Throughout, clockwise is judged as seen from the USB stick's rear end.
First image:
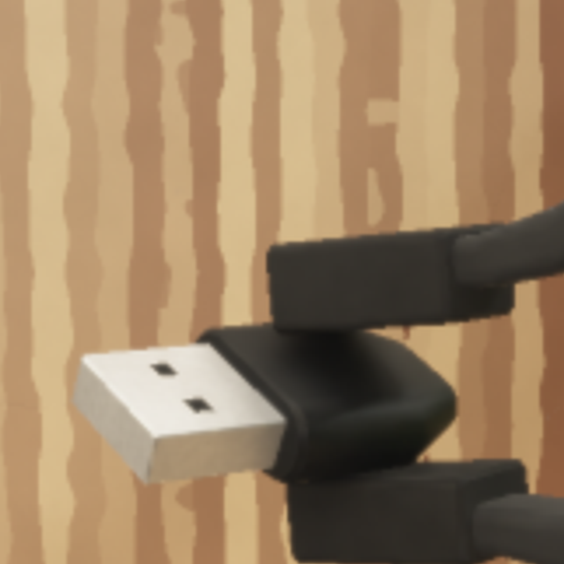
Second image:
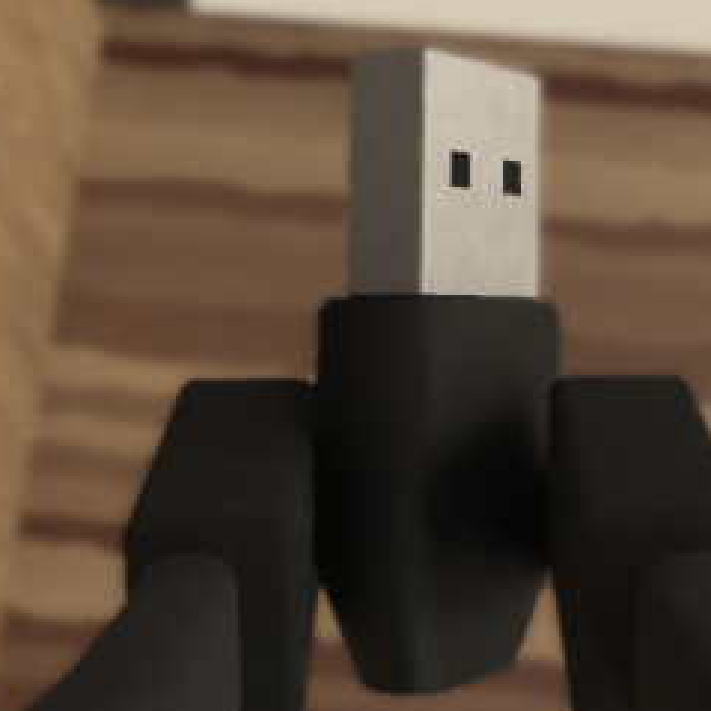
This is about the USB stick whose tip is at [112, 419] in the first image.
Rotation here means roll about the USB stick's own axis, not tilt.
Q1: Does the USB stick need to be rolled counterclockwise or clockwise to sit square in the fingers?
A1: clockwise

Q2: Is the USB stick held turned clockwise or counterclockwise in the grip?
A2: counterclockwise
